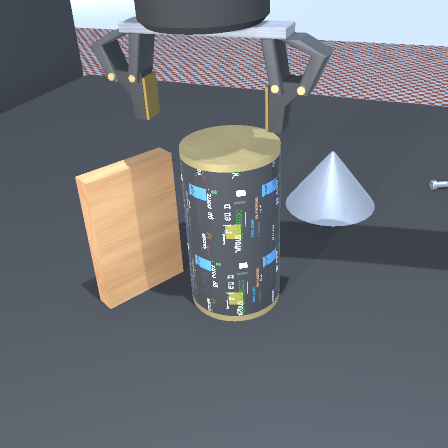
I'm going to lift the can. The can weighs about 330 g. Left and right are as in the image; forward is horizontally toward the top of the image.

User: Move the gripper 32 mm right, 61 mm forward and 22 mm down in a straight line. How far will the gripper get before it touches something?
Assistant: All the way
